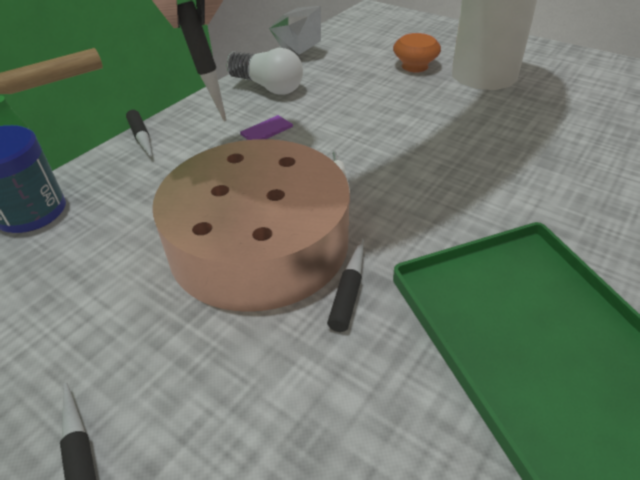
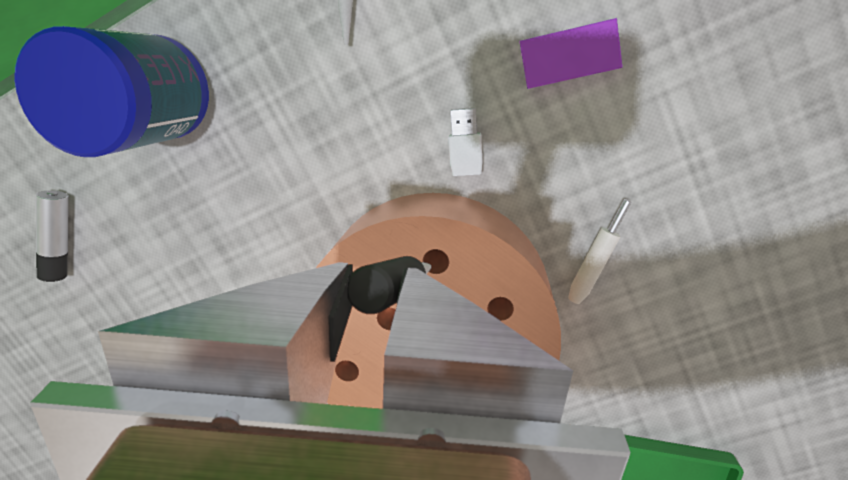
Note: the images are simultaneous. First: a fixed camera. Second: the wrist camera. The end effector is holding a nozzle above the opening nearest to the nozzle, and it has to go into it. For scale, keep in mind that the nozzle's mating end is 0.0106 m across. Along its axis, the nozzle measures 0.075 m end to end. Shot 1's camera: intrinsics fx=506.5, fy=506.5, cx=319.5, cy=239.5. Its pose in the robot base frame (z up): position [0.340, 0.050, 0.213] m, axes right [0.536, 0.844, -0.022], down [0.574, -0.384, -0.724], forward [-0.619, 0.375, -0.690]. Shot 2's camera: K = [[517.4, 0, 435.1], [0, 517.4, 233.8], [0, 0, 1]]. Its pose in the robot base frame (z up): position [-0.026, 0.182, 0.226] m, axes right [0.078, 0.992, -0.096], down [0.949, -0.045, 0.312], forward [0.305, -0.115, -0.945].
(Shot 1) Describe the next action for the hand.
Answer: Swing the nozzle's back end 10° to the right and 15° toward the viewer, pivoting on its tip. Shift the nozzle 3 mm to the right and 7 mm toward the viewer. Then slide it straight in.
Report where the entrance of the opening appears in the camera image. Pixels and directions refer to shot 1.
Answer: [235, 158]
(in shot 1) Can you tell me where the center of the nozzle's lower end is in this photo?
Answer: [225, 120]
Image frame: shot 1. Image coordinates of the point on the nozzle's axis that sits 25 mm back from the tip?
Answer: [212, 84]
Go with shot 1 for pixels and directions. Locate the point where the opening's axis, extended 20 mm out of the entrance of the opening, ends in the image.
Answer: [231, 133]
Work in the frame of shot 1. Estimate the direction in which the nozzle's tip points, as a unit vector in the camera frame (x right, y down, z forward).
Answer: [0.24, 0.83, 0.50]
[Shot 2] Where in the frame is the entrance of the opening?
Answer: [435, 261]
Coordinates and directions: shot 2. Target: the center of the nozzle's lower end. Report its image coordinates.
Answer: [428, 266]
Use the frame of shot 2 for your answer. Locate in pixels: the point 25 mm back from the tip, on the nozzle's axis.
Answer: [413, 272]
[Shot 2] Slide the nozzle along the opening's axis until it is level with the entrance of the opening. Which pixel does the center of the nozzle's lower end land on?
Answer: [434, 245]
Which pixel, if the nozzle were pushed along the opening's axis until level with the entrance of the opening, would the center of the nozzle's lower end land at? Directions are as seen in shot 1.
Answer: [230, 153]
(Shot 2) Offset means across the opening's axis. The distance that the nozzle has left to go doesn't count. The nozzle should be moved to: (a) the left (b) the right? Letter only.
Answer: b
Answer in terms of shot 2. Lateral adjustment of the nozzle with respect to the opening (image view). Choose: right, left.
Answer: Right
